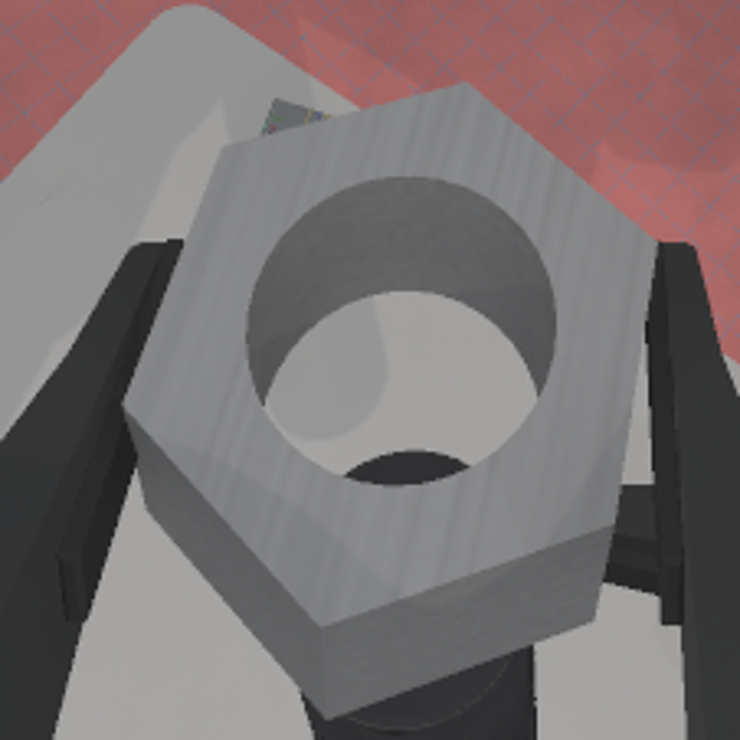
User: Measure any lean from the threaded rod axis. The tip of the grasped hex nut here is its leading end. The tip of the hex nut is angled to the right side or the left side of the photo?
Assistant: It is angled to the left side.
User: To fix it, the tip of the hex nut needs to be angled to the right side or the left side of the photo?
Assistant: It needs to be angled to the right side.
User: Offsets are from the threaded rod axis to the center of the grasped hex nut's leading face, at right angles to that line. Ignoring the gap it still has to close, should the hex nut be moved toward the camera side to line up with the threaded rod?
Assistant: Yes
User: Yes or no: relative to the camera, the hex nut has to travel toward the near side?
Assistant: Yes
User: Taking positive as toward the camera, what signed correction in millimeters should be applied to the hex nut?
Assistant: +4 mm
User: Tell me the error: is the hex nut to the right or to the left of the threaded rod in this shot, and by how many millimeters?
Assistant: To the right, 1 millimeter
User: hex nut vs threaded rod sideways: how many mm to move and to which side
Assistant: 1 mm, left
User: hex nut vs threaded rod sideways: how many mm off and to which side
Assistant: 1 mm, right
